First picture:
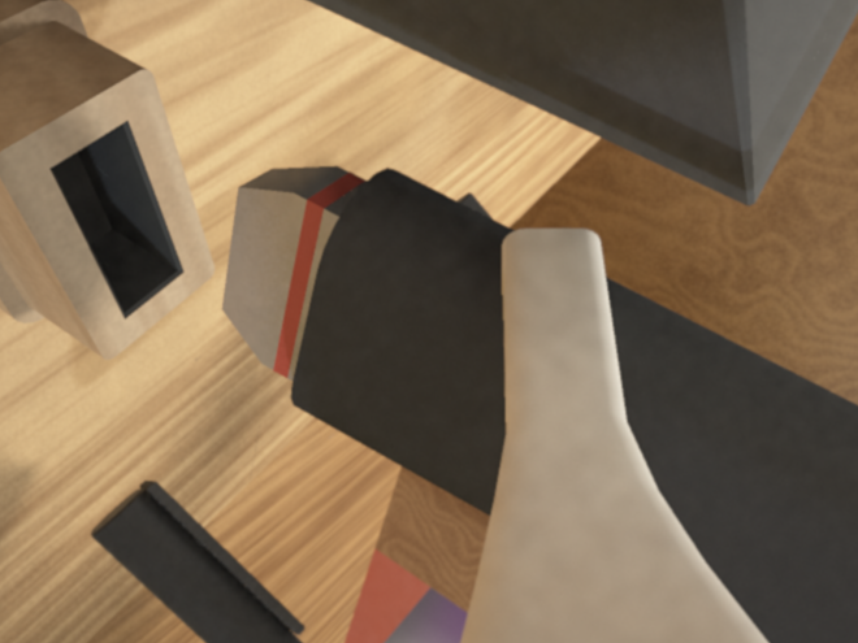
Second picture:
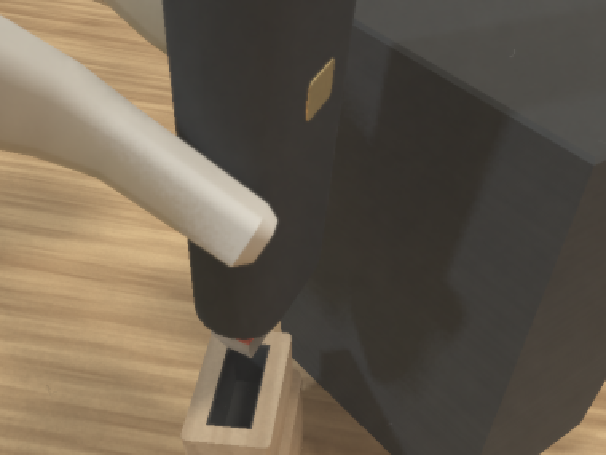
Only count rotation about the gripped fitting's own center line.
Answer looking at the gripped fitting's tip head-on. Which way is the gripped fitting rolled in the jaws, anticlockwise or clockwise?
Anticlockwise
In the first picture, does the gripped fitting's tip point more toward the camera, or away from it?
Away
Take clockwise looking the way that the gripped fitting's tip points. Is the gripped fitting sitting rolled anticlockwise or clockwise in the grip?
Clockwise
